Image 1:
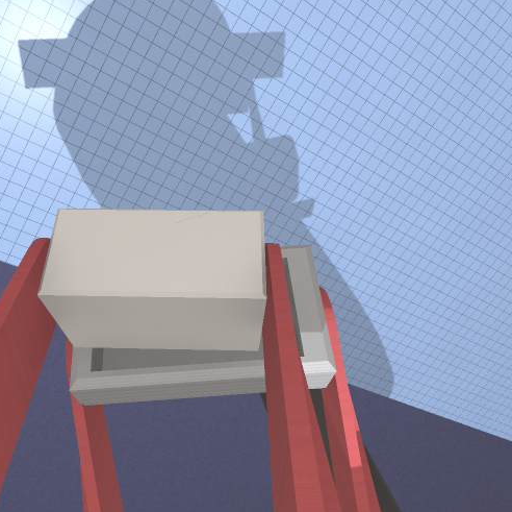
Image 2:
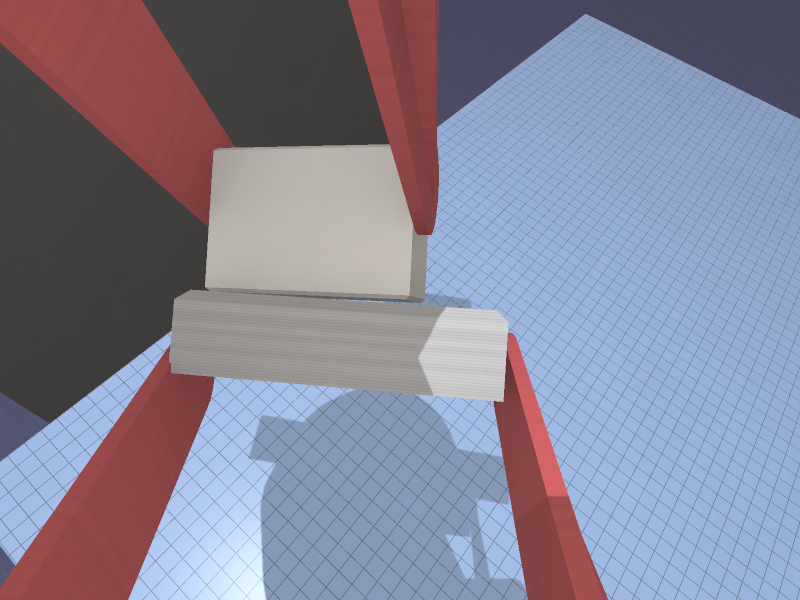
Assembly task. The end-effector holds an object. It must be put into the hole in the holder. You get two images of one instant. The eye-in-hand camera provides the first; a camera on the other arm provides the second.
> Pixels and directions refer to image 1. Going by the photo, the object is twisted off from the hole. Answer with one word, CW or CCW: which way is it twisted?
CW
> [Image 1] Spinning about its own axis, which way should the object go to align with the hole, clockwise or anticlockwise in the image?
It should go anticlockwise.
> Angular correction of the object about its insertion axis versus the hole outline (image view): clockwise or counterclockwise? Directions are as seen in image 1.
counterclockwise
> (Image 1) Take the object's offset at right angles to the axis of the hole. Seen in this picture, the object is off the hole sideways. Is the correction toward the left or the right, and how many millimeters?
Toward the right, 6.9 mm
